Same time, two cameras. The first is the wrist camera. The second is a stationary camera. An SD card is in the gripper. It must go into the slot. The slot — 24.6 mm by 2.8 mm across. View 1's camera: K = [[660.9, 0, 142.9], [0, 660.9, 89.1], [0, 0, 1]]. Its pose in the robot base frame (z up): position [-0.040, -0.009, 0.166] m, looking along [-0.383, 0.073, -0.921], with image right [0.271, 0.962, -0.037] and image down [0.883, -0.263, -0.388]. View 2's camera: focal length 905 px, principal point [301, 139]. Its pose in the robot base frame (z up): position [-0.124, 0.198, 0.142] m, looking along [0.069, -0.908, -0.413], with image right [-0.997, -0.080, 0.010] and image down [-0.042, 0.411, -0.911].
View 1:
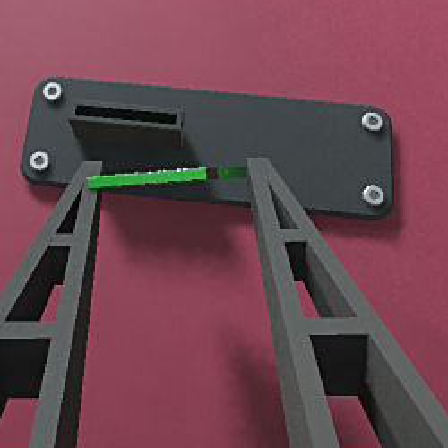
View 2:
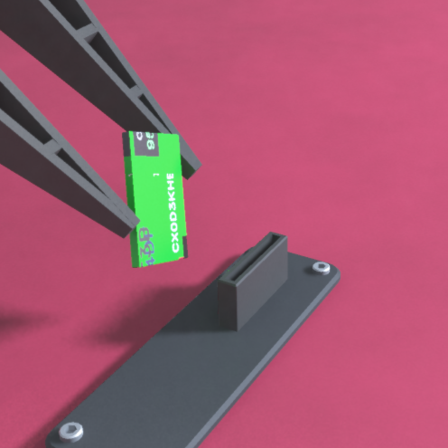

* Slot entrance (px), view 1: [125, 114]
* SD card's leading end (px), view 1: [206, 175]
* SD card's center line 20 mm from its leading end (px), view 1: [170, 177]
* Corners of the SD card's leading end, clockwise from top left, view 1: [157, 175], [258, 166], [259, 176], [158, 184]
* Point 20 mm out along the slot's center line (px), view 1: [120, 81]
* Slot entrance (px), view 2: [254, 256]
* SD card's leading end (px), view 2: [161, 262]
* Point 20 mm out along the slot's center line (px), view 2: [253, 188]
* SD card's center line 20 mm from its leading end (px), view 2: [155, 181]
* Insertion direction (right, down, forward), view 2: [-0.01, 0.91, 0.41]
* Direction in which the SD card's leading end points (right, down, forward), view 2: [0.09, 0.99, -0.06]
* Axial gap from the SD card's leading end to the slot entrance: 5.2 mm
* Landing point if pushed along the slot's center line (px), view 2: [162, 280]
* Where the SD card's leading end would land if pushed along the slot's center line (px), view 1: [205, 181]
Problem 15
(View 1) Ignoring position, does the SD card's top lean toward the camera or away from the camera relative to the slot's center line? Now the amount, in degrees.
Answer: Toward, 16 degrees
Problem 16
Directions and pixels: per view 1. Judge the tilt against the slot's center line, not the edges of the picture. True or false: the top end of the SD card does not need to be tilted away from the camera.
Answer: False
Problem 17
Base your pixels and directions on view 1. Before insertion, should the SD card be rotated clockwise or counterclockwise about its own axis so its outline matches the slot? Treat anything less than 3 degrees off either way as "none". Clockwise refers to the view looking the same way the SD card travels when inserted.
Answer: Clockwise
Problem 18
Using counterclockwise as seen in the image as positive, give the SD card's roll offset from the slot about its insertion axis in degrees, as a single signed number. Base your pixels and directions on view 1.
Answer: 7
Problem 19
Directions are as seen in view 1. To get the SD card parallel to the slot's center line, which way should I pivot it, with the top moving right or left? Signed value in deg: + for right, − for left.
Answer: 24
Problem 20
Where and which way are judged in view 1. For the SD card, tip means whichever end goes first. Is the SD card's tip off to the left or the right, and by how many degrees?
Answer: The right, 24°
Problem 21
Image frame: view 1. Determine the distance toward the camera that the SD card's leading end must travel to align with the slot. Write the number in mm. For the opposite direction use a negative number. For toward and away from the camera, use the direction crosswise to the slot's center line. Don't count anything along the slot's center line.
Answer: -17.0
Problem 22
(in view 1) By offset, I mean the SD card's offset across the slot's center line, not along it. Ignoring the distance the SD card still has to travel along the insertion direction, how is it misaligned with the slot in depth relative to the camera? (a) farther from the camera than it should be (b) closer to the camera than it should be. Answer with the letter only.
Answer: b
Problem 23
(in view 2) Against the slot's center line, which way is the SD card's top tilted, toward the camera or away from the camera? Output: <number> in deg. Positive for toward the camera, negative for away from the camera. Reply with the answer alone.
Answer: -28
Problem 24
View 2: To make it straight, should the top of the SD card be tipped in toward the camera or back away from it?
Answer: It should be tipped 28 degrees in toward the camera.
